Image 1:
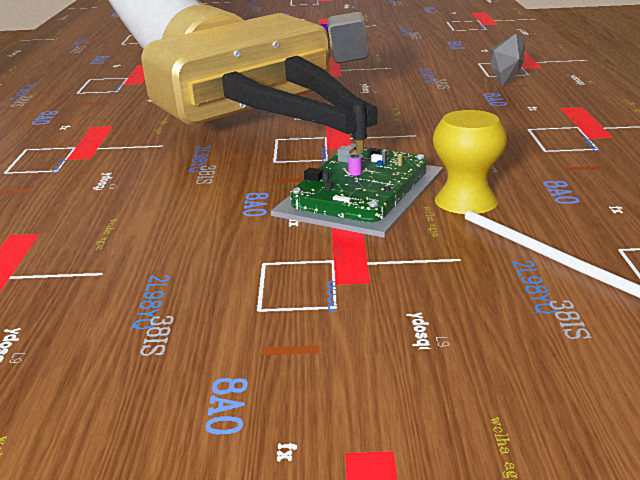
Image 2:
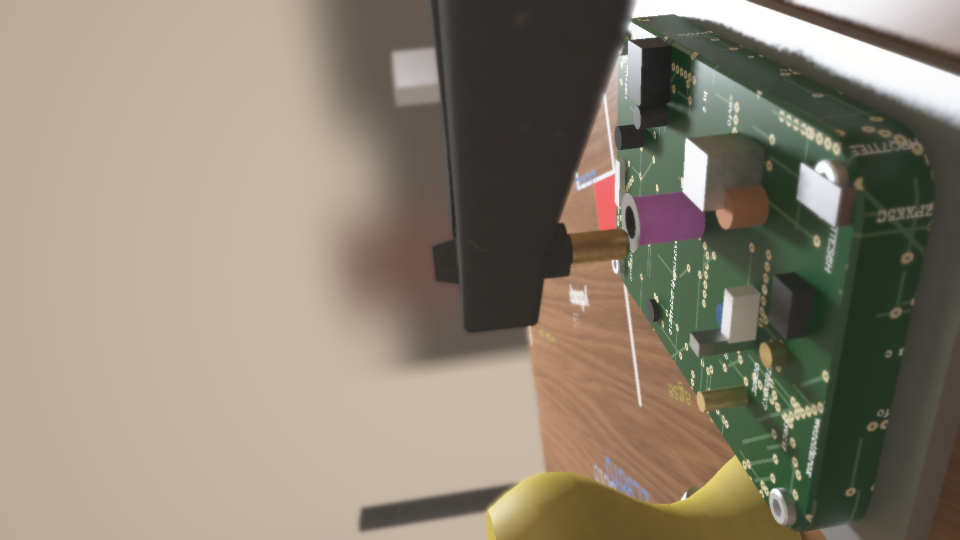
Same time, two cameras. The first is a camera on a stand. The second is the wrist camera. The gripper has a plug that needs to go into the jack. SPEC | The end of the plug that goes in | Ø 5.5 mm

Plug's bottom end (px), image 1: (360, 153)
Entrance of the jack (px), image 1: (354, 156)
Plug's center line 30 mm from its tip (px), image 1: (358, 110)
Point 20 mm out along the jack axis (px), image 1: (354, 127)
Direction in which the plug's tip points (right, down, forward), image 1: [0.06, 0.86, 0.50]
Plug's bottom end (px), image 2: (627, 242)
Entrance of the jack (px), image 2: (630, 222)
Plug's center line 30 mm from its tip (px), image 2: (457, 261)
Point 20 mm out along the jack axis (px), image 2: (519, 236)
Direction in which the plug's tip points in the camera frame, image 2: [0.99, -0.11, 0.06]
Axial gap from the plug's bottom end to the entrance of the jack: 1.5 mm
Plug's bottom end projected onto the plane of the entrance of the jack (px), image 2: (635, 241)
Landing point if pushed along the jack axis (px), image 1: (360, 155)
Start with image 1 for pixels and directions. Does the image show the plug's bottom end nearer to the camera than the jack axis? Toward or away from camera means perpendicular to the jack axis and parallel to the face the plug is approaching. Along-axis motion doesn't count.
No
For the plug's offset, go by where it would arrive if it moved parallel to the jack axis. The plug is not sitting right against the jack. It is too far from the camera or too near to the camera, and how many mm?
Too far from the camera, by 1.5 mm.
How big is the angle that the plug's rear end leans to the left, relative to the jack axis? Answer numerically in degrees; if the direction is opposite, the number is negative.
1
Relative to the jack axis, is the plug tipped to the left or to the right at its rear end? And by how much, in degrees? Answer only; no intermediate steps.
Left, 1 degree
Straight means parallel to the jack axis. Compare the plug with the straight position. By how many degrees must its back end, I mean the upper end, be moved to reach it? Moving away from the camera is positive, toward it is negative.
+2°
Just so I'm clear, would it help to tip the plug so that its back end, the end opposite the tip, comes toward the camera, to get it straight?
No
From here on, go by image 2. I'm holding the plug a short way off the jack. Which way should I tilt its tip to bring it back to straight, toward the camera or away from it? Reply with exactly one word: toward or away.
away
